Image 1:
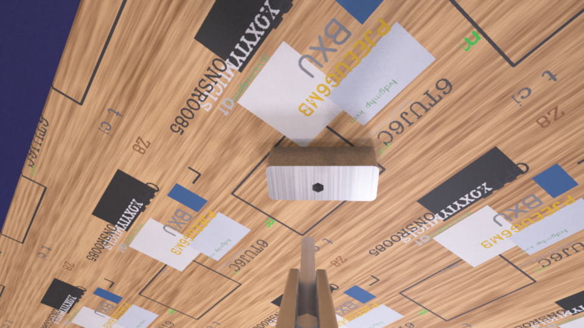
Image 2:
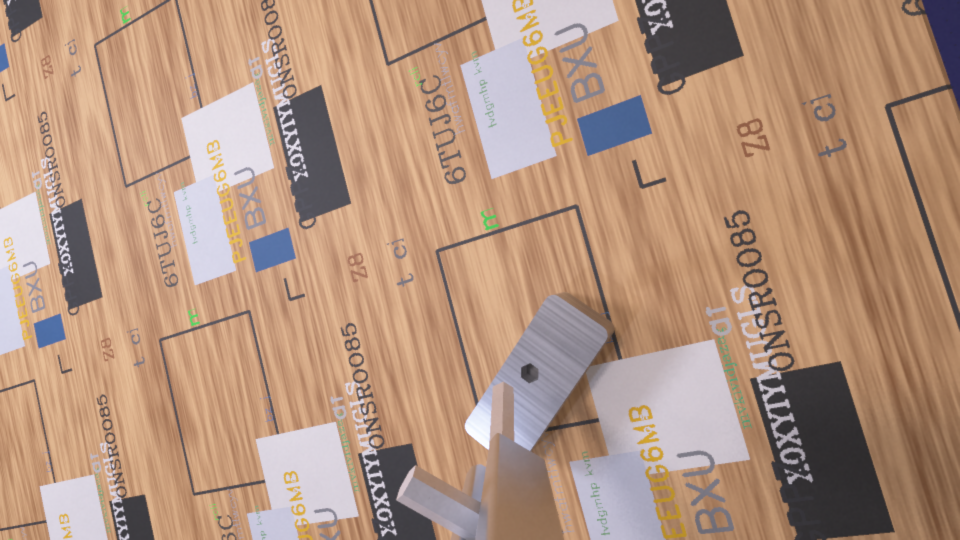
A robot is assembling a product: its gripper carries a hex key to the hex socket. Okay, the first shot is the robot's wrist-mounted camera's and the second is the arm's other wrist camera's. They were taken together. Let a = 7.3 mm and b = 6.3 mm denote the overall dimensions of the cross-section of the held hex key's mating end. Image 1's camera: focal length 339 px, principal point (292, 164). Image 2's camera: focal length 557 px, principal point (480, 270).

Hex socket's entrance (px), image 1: (317, 187)
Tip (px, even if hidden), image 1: (308, 241)
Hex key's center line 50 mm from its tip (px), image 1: (307, 307)
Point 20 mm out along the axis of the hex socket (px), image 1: (317, 210)
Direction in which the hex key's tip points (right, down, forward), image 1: [0.05, -0.25, 0.97]
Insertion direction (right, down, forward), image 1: [0.08, -0.59, 0.80]
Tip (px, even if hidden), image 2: (502, 391)
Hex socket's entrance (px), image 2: (529, 373)
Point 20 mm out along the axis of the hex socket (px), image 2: (514, 384)
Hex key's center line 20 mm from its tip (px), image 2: (502, 426)
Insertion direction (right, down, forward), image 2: [0.35, -0.02, 0.94]
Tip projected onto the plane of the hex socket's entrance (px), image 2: (538, 366)
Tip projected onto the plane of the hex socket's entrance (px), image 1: (310, 186)
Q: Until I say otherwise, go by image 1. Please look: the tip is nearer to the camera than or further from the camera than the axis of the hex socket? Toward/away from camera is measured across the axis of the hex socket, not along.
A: Nearer
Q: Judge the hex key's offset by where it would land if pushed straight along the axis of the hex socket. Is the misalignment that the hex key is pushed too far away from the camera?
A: No
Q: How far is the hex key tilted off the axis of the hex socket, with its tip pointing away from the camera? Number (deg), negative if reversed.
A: 22
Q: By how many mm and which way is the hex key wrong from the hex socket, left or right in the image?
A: 4.3 mm left
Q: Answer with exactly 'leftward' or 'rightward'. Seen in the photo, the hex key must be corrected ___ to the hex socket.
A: rightward
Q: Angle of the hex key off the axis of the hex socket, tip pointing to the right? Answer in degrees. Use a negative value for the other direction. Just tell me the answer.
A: -1
